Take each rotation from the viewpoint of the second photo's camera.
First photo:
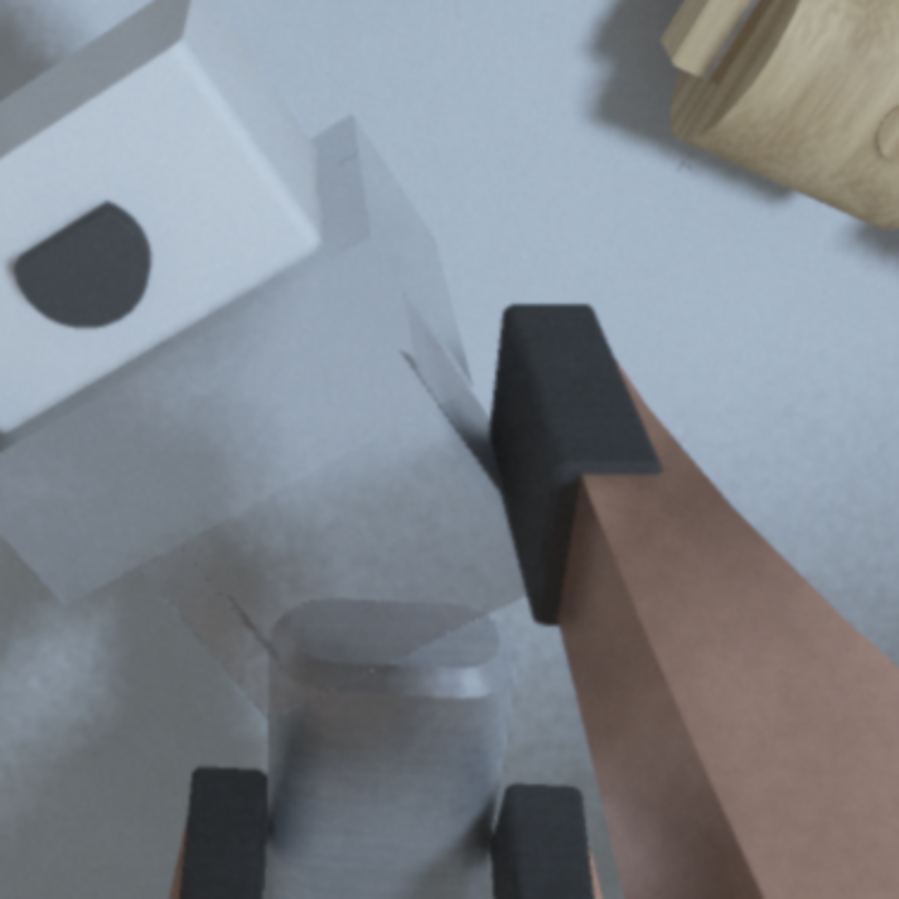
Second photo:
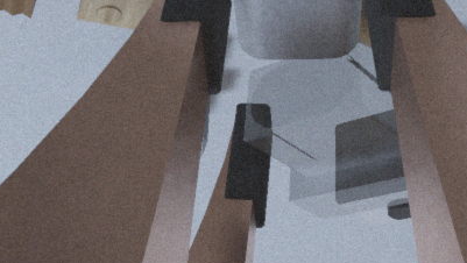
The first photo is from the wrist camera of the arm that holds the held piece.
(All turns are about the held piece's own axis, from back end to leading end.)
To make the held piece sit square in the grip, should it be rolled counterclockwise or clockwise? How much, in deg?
Clockwise, 2 deg
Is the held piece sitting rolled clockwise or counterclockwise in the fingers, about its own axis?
Counterclockwise
